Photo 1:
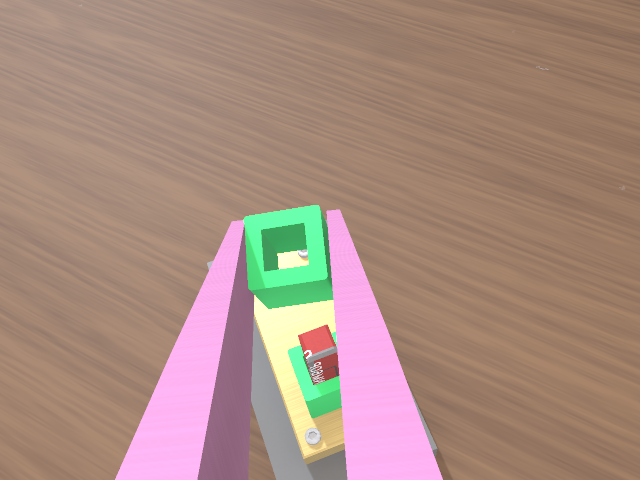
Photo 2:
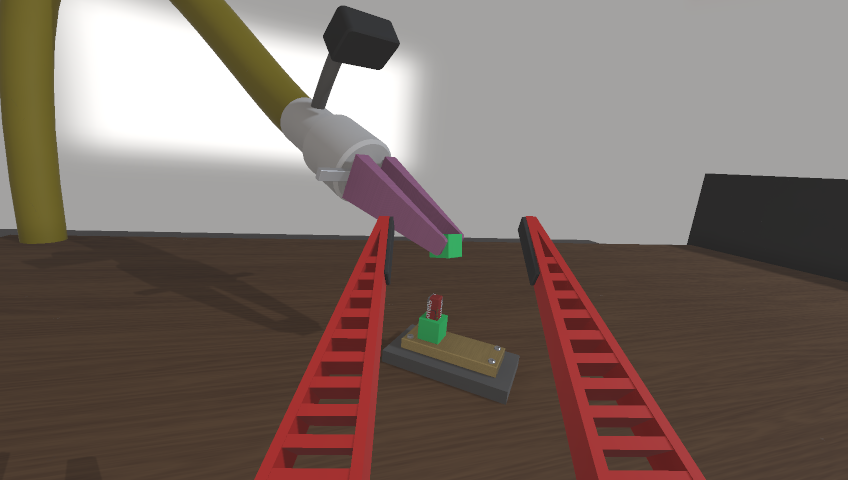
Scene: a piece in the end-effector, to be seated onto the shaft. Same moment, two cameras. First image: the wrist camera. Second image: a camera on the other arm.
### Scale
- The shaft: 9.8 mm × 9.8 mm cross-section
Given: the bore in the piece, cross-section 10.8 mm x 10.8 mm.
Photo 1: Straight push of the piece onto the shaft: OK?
No. Tilt the piece's upper end 7 deg right and 10 deg farther from the camera, pivoting on its lower end. Twist it 16 deg counterclockwise, as seen from its upper end. Shift the piece 5.8 mm closer to the camera. Then guide it straight on.
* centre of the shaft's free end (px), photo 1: [317, 341]
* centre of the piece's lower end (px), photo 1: [299, 269]
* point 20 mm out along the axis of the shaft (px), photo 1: [310, 313]
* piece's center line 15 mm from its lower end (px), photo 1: [287, 251]
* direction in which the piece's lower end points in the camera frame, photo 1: [0.16, 0.34, 0.93]
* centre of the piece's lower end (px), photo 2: [445, 257]
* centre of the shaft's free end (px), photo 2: [435, 296]
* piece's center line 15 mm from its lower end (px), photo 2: [445, 238]
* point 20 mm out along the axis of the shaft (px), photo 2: [437, 273]
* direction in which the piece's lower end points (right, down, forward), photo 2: [0.01, 1.00, 0.03]
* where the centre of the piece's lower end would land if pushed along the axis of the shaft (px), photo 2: [441, 297]
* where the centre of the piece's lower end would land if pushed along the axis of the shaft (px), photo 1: [313, 325]
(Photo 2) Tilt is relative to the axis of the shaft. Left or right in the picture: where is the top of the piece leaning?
Left
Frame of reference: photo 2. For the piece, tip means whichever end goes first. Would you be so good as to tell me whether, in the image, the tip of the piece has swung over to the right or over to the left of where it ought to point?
It has swung 6° over to the right.
